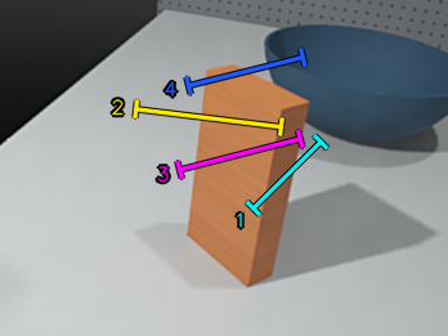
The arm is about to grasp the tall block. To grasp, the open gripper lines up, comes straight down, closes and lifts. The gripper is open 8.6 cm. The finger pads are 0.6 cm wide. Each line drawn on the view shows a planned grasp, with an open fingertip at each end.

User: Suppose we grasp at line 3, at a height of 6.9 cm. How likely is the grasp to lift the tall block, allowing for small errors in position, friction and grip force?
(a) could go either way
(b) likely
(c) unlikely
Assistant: b
